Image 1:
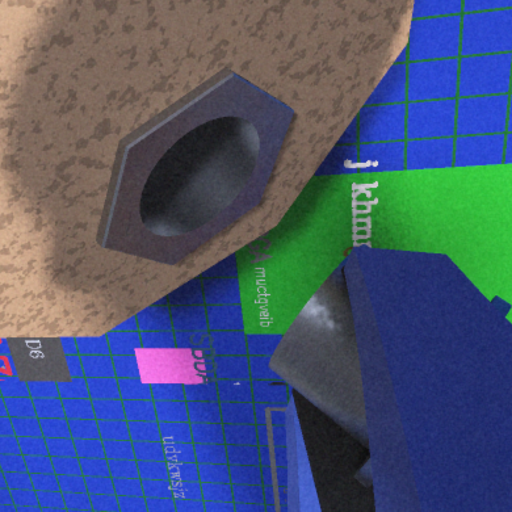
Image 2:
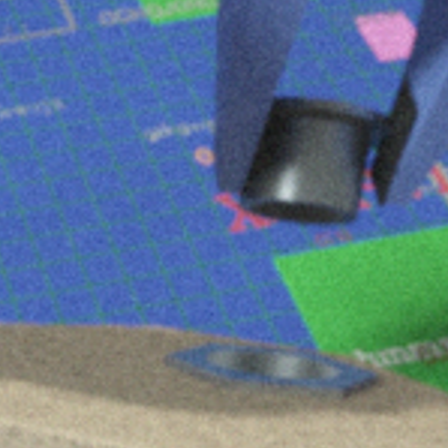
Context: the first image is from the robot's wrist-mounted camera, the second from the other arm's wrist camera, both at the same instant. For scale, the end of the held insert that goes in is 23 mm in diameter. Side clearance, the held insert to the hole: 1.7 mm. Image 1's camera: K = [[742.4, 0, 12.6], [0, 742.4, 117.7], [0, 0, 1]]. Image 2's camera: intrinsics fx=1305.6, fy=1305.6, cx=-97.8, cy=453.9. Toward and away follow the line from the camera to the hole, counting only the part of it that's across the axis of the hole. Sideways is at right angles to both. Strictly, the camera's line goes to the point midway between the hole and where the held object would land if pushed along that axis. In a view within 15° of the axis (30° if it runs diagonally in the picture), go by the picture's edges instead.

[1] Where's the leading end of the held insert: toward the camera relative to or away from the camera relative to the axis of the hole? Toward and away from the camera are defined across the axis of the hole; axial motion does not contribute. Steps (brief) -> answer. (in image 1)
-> Image 1: leading end at (317, 306), hole at (201, 178)
Image 2: leading end at (296, 212), hole at (271, 364)
Let g be the gap along the axis, d the offset away from image 1's camera, and s the offset downward in image 1
s ≈ 2.2 mm
In image 1 it looks 24.8 mm out along the axis: 0.84 g + 0.54 d - 0.01 s = 24.8
In image 2 it looks 0.5 mm across the axis (right is positive): 0.54 d + 0.84 s = 0.5
Solving: g = 31.2 mm, d = -2.5 mm
Answer: Toward
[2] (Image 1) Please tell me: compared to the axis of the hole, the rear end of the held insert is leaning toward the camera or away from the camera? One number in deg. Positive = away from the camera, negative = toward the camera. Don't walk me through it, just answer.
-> 14
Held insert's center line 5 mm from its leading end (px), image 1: (348, 329)
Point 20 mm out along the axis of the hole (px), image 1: (280, 252)
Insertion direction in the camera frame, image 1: [-0.45, -0.53, 0.72]
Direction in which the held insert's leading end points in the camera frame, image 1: [-0.66, -0.52, 0.53]
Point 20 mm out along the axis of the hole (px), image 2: (285, 266)
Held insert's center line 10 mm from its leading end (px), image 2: (305, 162)
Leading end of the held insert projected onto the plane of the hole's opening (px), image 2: (273, 367)
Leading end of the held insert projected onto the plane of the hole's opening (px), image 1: (186, 182)
